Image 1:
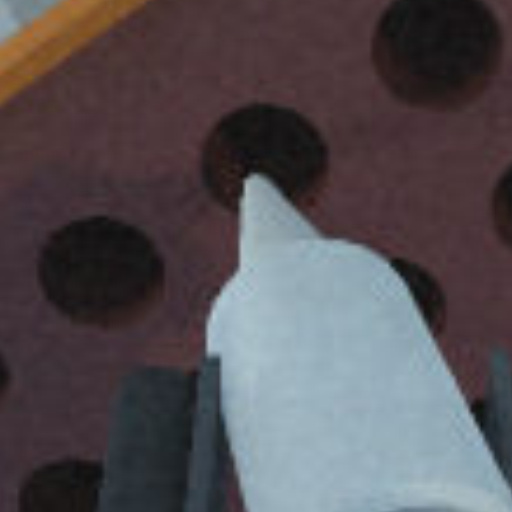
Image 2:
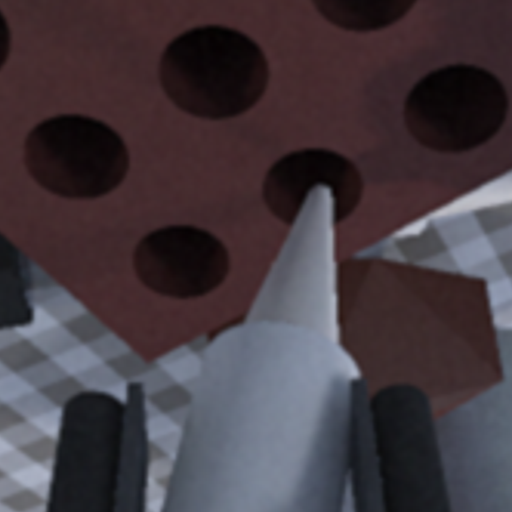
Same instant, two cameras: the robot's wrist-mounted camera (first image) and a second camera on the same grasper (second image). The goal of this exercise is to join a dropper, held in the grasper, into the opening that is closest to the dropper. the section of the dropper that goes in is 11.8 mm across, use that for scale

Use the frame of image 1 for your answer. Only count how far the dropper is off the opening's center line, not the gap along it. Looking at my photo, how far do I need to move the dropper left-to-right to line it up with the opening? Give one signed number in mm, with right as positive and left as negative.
+0.6 mm
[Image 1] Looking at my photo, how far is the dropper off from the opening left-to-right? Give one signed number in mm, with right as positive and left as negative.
-0.6 mm
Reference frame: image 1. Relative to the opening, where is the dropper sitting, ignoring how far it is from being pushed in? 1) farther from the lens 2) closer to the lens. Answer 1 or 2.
1
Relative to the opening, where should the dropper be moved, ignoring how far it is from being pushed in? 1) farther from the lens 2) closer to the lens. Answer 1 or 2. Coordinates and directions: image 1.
2
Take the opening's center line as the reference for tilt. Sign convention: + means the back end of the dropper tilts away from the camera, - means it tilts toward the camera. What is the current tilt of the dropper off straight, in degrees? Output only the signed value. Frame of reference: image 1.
-3
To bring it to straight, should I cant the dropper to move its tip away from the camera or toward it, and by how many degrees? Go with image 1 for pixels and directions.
Tip toward the camera, 3°
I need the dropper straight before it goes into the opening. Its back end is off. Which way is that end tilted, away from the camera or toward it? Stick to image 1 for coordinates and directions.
Toward the camera.
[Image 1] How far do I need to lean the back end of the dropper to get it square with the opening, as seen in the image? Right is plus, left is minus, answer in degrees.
-11°
